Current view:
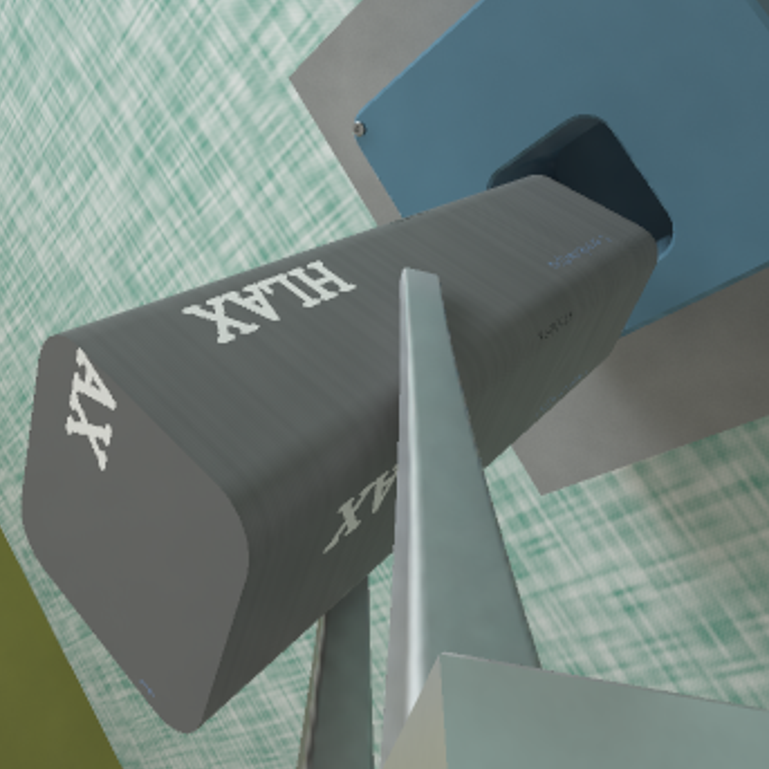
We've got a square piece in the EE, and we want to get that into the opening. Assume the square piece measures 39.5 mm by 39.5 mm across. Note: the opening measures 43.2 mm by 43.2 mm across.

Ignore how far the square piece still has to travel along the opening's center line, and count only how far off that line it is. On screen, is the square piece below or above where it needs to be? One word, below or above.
below
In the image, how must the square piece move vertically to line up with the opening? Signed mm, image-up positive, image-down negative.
+8 mm
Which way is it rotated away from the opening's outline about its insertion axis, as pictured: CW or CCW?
CCW
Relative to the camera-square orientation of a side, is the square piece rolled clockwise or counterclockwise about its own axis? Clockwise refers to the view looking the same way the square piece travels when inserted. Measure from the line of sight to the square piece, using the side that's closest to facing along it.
counterclockwise
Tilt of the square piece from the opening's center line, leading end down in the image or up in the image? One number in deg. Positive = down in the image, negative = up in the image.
2
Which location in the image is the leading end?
[562, 268]
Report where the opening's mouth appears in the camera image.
[574, 212]
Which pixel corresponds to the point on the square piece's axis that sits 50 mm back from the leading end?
[459, 329]
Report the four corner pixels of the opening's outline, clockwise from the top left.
[478, 186], [592, 104], [685, 242], [557, 310]
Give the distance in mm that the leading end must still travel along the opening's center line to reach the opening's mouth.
24 mm
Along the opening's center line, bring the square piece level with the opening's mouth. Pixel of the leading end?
[596, 245]
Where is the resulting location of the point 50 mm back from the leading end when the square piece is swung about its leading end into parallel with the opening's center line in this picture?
[465, 337]
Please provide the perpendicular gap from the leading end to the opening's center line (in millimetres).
11 mm
